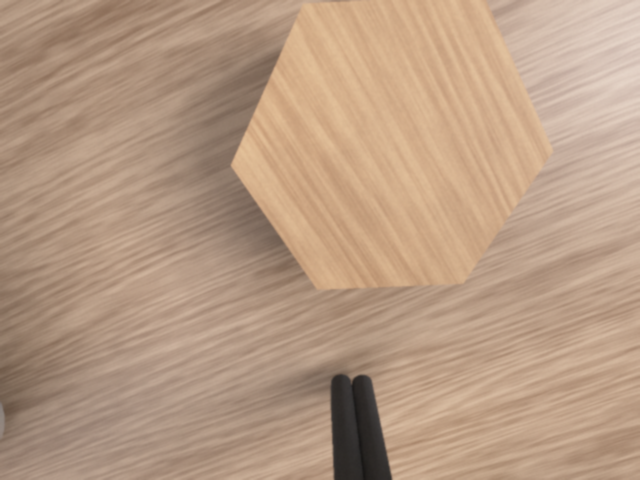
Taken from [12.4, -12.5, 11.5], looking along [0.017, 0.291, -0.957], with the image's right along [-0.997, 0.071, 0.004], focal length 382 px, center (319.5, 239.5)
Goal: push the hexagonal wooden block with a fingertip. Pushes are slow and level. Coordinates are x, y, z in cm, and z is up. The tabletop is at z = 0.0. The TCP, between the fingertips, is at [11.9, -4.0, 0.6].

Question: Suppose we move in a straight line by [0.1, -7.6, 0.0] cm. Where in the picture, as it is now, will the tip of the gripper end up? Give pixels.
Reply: [334, 158]

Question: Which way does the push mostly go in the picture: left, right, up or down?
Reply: up

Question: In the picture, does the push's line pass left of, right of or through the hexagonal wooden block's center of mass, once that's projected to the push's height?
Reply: Left of it

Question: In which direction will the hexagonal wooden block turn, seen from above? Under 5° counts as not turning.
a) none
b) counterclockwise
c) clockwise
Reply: c

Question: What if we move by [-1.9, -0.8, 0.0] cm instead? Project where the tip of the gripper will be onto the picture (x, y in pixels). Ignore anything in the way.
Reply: [406, 363]
